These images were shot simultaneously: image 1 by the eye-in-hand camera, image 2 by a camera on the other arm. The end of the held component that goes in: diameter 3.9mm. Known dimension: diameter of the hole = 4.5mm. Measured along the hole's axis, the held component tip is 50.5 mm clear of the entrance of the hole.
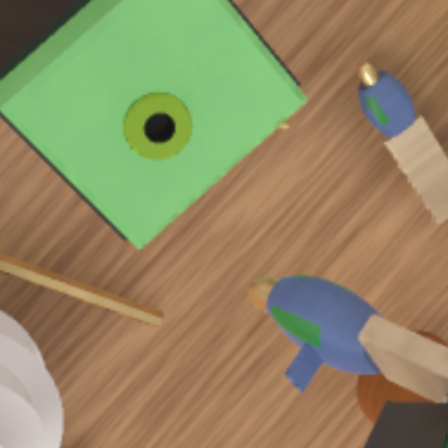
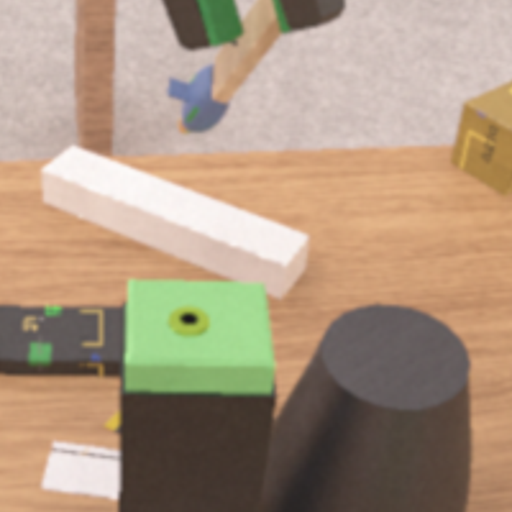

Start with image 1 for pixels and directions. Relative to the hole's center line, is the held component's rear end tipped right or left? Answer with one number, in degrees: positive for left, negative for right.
-30
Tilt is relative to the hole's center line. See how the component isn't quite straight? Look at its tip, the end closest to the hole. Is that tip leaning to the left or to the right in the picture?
Left
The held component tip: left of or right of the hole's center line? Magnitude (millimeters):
2.9 mm left
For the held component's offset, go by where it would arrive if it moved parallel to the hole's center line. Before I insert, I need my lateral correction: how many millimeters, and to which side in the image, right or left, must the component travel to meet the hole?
2.9 mm, right
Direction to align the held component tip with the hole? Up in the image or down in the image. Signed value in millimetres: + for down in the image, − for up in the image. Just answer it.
-2.6
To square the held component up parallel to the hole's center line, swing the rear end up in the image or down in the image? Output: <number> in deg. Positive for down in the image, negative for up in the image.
-7
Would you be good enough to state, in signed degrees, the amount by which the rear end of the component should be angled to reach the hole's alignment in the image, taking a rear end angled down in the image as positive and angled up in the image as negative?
-7°
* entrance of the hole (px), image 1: (159, 128)
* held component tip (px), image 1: (254, 288)
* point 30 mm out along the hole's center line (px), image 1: (223, 200)
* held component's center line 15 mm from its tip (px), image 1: (359, 337)
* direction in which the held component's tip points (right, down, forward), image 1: [-0.82, -0.38, 0.43]
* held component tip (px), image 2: (183, 129)
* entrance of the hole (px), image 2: (189, 318)
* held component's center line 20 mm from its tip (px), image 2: (226, 73)
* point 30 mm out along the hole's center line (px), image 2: (197, 212)
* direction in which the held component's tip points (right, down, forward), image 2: [-0.40, 0.47, 0.79]
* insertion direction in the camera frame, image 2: [-0.06, 0.81, 0.58]
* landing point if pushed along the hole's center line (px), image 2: (172, 320)
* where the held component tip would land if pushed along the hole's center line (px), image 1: (141, 149)
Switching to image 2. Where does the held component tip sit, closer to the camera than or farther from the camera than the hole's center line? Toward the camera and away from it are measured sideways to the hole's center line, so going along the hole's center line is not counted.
closer
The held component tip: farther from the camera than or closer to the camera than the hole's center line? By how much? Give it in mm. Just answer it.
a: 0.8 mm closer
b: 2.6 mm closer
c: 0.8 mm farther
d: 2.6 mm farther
a
